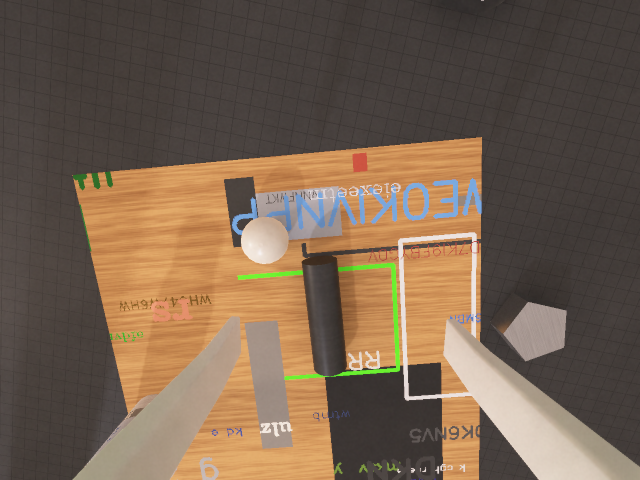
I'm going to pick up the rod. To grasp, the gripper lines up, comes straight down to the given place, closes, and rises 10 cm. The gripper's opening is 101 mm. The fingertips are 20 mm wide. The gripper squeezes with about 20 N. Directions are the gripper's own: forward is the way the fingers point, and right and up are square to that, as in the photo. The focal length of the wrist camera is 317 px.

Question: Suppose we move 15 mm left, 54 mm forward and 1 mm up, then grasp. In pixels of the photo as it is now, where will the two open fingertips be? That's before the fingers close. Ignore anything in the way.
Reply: (239, 293) and (392, 295)

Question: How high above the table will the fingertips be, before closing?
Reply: 21 mm

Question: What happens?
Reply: It slips out as the fingers close.

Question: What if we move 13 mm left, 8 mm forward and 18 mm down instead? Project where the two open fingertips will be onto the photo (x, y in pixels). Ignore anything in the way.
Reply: (220, 359) and (411, 362)

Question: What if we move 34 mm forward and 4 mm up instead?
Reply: (254, 302) and (424, 304)

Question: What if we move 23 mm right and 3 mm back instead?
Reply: (286, 338) and (495, 341)

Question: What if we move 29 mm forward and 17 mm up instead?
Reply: (252, 282) and (428, 284)
